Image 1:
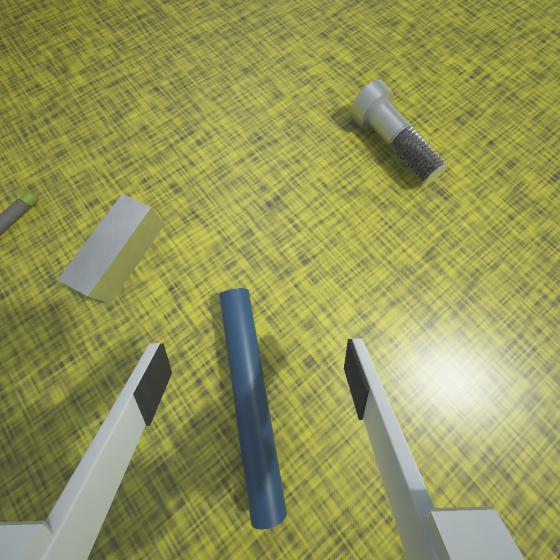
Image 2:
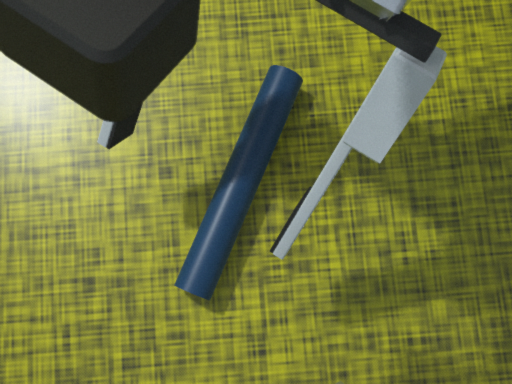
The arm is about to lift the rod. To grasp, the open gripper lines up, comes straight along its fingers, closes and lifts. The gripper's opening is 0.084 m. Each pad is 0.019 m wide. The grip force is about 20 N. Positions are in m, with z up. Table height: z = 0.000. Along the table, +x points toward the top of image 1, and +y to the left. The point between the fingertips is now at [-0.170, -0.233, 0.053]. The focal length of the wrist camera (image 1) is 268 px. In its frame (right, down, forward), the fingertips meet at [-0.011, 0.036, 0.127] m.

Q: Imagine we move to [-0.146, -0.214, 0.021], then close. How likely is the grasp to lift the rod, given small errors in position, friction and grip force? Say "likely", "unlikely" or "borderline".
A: borderline

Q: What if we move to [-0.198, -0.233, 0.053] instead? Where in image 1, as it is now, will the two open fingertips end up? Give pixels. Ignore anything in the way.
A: [161, 423] and [349, 418]

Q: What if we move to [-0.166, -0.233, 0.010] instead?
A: [196, 351] and [328, 348]

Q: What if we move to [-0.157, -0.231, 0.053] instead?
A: [167, 331] and [339, 326]
